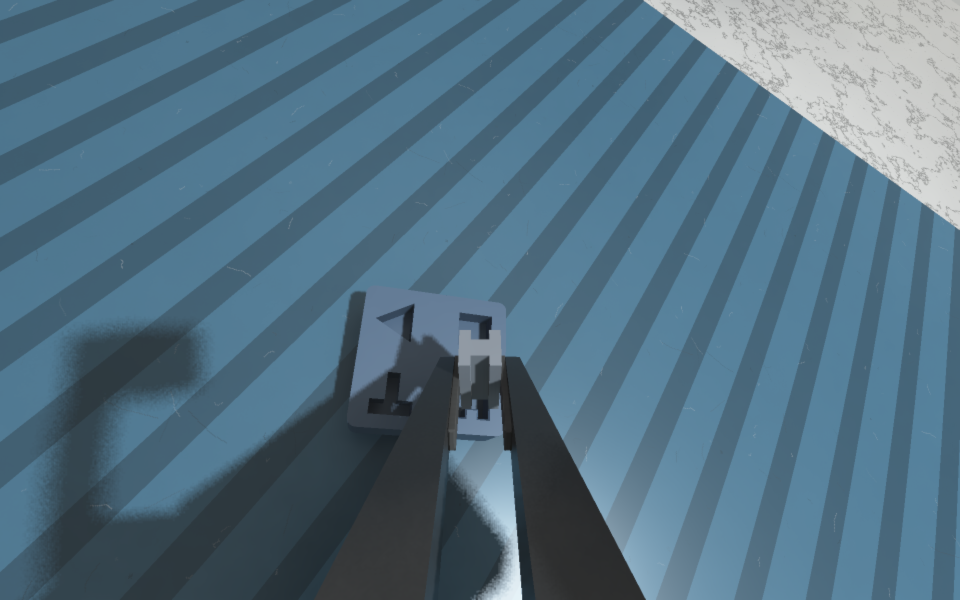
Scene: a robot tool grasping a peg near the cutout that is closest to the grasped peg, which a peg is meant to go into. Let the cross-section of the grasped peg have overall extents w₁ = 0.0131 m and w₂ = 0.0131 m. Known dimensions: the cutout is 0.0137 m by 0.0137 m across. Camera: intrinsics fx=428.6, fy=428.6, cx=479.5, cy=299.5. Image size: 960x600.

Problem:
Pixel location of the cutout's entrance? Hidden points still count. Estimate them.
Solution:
x=472, y=400

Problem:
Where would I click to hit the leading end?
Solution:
x=479, y=391

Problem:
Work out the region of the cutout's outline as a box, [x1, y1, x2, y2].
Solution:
[454, 381, 489, 419]

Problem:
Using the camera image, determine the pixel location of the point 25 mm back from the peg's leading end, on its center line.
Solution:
x=479, y=355

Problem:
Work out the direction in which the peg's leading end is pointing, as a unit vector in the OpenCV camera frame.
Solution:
[0.00, 0.63, 0.78]

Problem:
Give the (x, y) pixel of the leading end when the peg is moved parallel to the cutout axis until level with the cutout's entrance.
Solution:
x=469, y=400

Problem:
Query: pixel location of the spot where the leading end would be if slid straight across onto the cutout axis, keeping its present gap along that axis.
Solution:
x=483, y=392

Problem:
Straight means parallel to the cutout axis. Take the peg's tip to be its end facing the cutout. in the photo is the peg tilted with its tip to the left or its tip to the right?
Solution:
right

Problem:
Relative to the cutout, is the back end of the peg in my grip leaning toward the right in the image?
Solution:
No

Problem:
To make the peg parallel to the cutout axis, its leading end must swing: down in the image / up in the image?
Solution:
Up

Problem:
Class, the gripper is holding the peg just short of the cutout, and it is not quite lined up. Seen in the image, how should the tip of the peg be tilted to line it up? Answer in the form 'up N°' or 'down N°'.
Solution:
up 15°

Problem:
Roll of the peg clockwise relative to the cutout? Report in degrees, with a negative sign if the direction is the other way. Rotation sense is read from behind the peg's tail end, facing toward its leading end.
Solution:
0

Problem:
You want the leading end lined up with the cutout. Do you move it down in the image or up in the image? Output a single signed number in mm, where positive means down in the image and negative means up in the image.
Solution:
0.0
